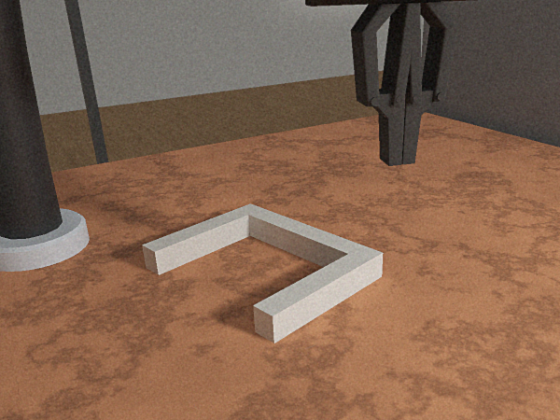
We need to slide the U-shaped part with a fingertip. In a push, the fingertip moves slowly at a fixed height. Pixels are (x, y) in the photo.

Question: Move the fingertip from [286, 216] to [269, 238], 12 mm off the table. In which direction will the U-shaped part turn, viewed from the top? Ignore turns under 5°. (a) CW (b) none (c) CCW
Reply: c
